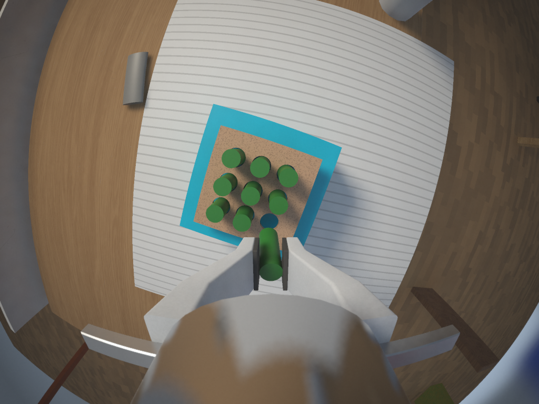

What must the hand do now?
Swing the gripped part's back end 3° to the left and 9° toward the viewer, pivoting on its tip. Move the gripped part 2 mm toward the viewer. Then guide it straight in.
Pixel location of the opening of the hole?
(269, 222)
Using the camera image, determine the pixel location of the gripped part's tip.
(268, 235)
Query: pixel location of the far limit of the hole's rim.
(269, 231)
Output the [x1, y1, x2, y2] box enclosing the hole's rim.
[259, 213, 278, 231]
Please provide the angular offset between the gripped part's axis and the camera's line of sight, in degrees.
31°
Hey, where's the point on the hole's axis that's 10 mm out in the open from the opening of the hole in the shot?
(269, 226)
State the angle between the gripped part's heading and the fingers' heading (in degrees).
13°
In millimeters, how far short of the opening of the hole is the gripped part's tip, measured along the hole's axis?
Hard to tell at this size: about 10 to 29 mm. A closer look would settle it.
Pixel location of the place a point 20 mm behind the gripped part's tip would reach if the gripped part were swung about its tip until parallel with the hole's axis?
(268, 247)
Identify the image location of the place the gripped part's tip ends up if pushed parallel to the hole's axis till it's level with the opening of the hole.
(268, 224)
